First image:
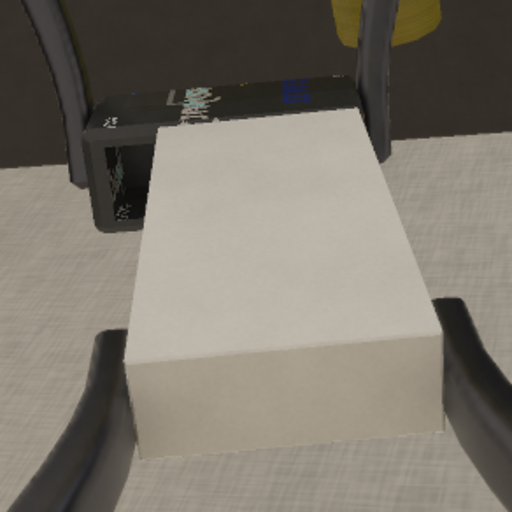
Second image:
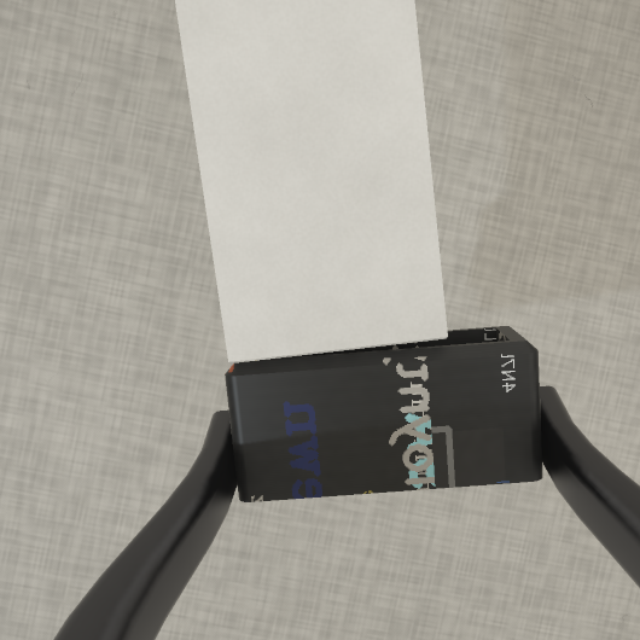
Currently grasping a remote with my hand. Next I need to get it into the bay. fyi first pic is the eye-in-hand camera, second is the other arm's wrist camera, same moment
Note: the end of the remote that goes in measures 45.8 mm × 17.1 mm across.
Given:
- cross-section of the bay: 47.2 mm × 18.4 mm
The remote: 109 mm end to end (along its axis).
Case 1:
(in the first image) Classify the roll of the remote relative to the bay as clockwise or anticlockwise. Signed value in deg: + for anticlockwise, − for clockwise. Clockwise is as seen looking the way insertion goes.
0

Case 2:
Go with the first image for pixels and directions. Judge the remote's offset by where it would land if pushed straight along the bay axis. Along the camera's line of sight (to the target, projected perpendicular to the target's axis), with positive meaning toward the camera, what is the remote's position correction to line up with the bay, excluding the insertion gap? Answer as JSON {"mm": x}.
{"mm": -7.2}

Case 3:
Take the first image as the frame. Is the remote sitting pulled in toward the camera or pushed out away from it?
Pulled in toward the camera, 7.2 mm.
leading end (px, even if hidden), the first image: (261, 152)
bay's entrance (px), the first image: (209, 176)
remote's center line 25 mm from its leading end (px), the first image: (265, 191)
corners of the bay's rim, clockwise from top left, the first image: (104, 147), (306, 129), (312, 204), (115, 220)
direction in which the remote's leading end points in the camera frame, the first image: [-0.02, -0.41, 0.91]
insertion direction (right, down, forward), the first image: [0.02, -0.39, 0.92]
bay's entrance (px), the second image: (397, 341)
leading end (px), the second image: (339, 345)
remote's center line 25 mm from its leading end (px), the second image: (325, 229)
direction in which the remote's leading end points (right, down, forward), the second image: [0.12, 0.98, 0.17]
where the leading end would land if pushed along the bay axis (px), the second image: (339, 350)
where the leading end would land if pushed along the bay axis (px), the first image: (261, 150)
